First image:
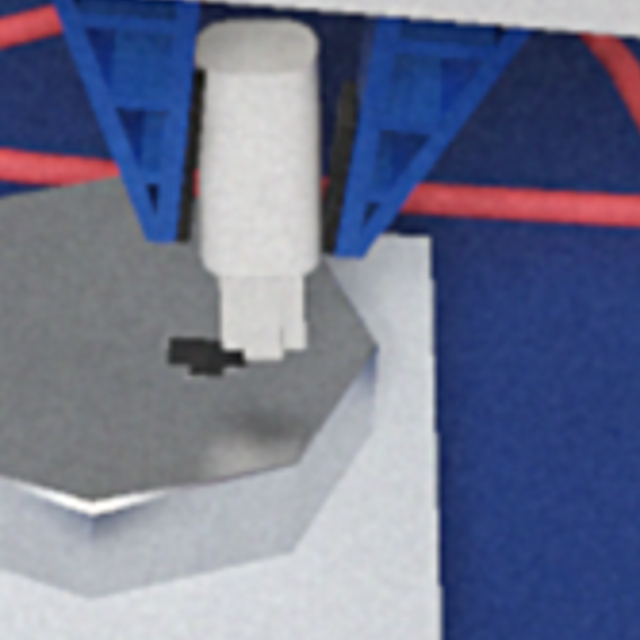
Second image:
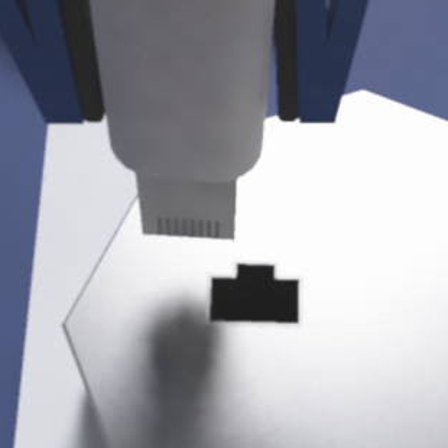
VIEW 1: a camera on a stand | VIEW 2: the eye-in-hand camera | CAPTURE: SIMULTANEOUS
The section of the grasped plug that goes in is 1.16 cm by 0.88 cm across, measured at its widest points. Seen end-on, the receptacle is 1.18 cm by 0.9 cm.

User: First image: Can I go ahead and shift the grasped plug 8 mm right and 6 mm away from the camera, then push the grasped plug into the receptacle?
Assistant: No. That move goes the wrong way. Swing the grasped plug's top 3° right, pivoting on its tip. Move the grasped plug 8 mm left and 6 mm away from the camera. Then guide it straight in.
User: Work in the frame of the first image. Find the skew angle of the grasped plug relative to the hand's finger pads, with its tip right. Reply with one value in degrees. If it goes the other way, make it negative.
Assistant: 6
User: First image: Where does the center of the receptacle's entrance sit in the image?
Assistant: [207, 352]
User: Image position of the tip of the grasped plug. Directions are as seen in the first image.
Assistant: [264, 335]
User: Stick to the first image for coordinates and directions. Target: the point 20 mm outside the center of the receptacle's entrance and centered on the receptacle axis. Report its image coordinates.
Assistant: [211, 243]
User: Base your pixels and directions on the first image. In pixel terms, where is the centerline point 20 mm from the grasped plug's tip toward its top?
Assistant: [261, 223]
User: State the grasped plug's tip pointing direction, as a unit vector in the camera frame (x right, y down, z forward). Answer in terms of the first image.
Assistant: [0.04, 0.84, 0.55]
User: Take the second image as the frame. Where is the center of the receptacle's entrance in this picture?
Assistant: [254, 300]
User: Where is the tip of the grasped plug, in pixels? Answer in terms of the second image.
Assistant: [190, 216]
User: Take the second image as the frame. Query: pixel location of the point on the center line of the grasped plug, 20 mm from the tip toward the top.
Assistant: [186, 99]
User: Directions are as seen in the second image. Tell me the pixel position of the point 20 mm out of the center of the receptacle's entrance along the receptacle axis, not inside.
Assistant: [252, 203]
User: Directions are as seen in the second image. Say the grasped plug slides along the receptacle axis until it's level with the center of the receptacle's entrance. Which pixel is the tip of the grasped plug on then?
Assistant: [194, 257]
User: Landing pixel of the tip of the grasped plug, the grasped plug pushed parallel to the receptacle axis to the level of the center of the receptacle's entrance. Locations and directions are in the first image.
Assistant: [262, 382]
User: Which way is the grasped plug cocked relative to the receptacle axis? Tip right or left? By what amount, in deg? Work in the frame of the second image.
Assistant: Left, 3°
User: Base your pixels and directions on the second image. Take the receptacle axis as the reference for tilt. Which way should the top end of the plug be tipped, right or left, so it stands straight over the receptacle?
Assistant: It should be tipped left.
